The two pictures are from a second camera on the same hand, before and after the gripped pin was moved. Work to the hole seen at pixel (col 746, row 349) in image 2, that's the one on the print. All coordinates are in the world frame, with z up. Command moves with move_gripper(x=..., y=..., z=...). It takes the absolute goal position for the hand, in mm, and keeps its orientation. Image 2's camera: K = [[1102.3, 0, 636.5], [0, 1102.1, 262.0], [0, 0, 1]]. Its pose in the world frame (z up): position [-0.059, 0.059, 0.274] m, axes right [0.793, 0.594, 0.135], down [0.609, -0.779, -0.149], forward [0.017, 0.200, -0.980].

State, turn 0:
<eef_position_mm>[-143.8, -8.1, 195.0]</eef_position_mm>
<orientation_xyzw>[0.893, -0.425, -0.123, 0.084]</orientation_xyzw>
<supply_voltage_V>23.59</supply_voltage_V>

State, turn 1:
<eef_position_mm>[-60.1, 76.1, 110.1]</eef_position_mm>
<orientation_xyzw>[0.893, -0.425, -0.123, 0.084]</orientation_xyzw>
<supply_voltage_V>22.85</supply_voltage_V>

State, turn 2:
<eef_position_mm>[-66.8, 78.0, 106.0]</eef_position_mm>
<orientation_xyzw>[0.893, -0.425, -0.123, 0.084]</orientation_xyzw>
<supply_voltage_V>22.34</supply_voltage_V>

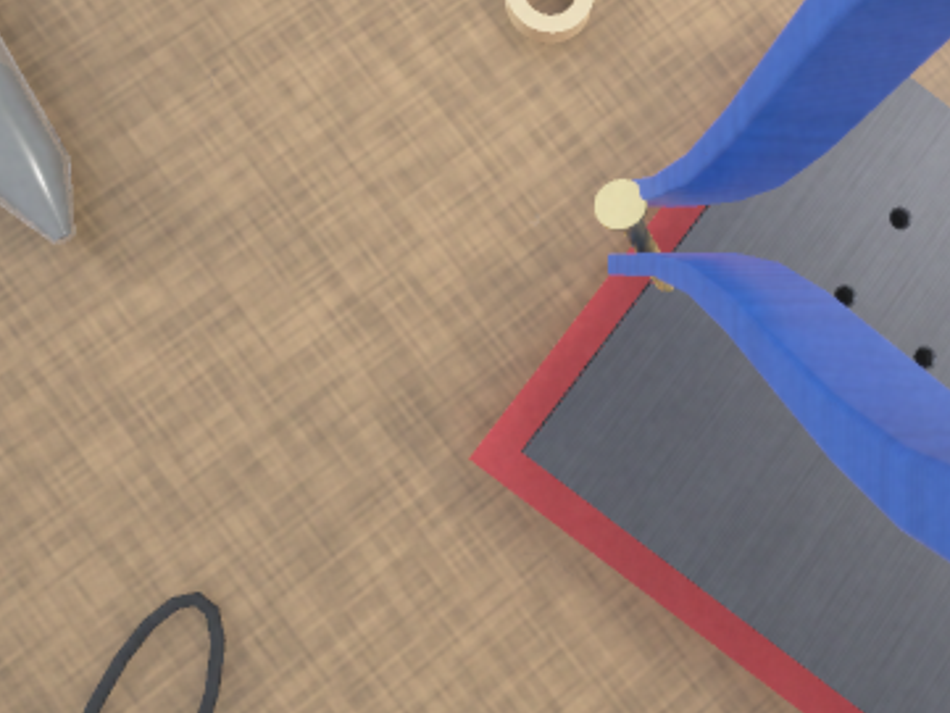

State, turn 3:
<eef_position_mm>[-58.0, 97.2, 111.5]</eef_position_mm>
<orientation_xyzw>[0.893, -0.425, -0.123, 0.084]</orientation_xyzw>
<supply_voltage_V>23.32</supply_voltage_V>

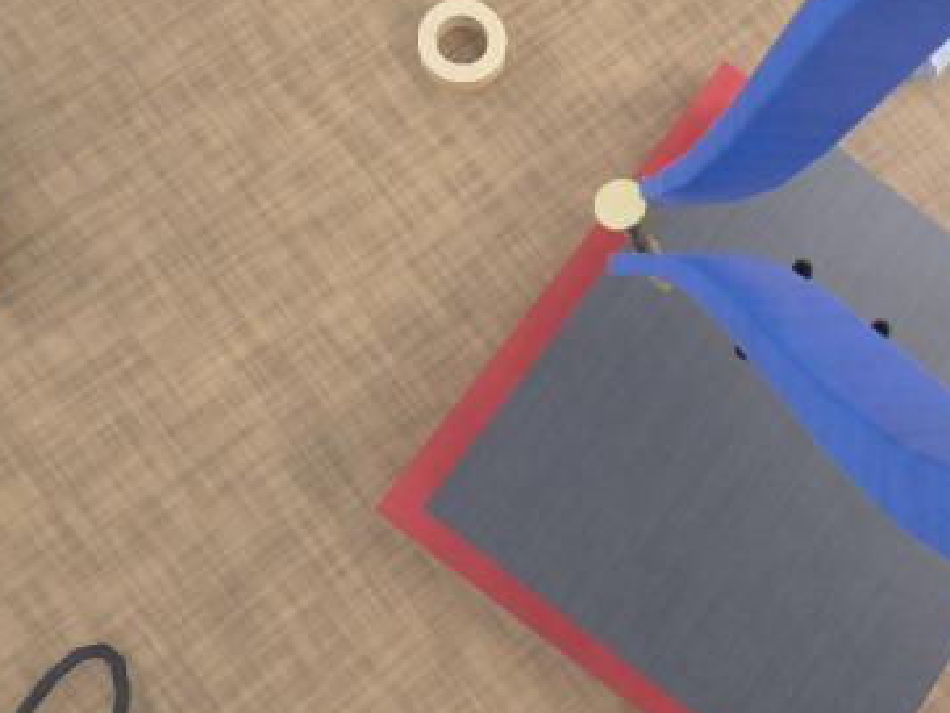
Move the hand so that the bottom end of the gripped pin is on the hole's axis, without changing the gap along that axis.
move_gripper(x=-37.6, y=102.5, z=111.5)
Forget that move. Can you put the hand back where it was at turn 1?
move_gripper(x=-60.1, y=76.1, z=110.1)
